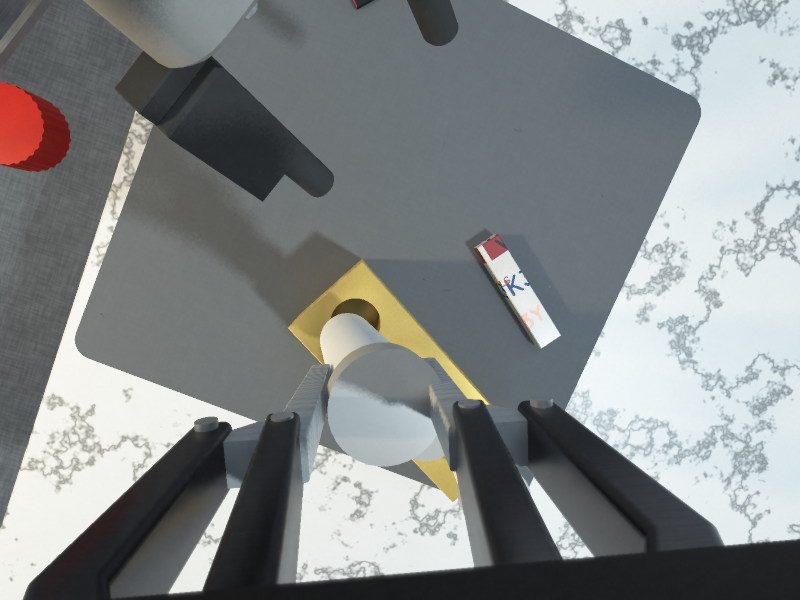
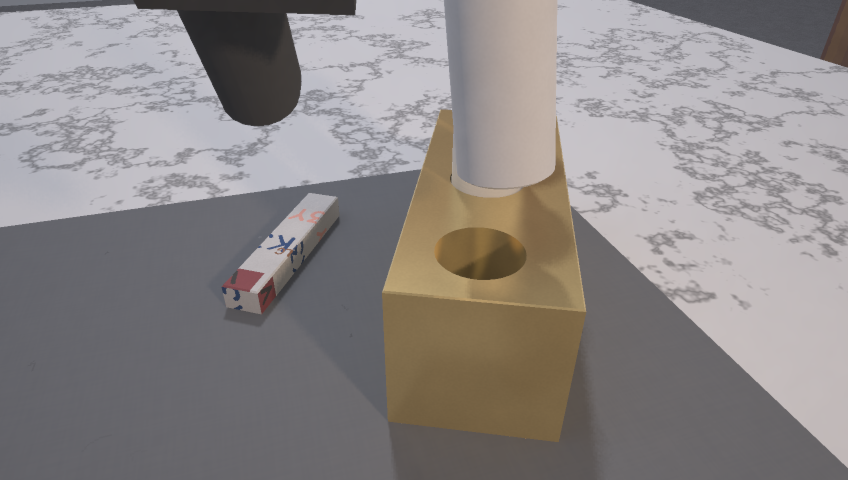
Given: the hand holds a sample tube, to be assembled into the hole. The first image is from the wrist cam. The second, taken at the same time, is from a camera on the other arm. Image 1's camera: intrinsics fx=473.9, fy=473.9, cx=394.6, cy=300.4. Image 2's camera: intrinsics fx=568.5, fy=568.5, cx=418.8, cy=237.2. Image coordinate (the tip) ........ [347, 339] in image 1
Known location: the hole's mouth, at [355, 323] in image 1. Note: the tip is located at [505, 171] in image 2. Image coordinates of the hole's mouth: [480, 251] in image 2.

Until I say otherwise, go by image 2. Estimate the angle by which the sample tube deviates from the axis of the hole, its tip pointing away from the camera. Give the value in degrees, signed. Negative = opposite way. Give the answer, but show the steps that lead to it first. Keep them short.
If it were straight, the sample tube would be seen about 64° from end-on
It's seen about 67° from end-on
Its tail end leans 67 - 64 = 3° farther from the camera, so its tip points closer to the camera
Answer: -3
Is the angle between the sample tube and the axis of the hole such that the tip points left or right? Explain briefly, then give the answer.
Tip at [505, 171]
30 mm back along its center line: [501, 55]
If it were straight, that would be at [516, 57]
The difference has a component of 14.4 px left
At about 4.23 px/mm, that's 14.4 / 4.23 = 3.4 mm
Its tail end leans asin(3.4 / 30) = 7° that way, so its tip points right
Answer: Right
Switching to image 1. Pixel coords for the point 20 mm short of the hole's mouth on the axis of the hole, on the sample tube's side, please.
[355, 329]
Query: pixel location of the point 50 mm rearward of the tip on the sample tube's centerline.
[360, 361]
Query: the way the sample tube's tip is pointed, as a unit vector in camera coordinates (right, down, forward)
[-0.20, -0.08, 0.98]
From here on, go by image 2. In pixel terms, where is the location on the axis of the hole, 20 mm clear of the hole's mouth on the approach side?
[484, 191]
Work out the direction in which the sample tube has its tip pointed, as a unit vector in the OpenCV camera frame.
[0.10, 0.87, 0.48]
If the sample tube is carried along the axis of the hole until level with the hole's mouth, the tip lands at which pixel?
[497, 253]
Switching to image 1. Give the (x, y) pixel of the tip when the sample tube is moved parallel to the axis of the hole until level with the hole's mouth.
[348, 329]
